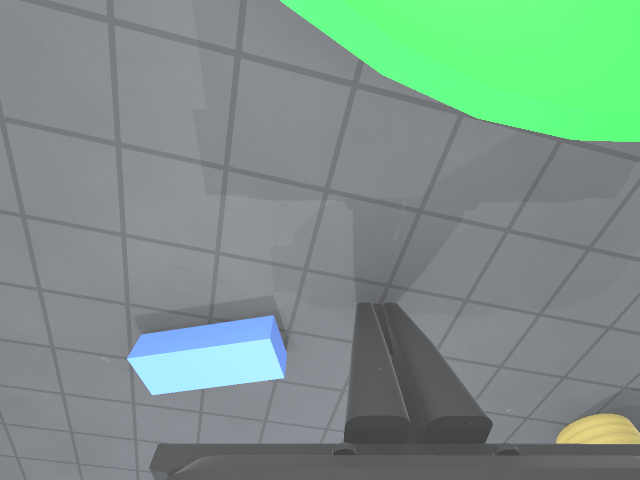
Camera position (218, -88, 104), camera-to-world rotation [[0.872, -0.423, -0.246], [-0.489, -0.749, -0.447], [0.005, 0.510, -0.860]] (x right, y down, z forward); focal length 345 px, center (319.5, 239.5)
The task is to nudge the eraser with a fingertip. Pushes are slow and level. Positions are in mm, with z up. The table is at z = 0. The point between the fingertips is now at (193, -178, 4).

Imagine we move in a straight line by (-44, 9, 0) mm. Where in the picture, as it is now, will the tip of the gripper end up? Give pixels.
(267, 336)

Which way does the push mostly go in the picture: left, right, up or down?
left

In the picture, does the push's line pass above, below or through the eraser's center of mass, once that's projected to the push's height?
Through it

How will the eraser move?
It slides along with almost no turn.
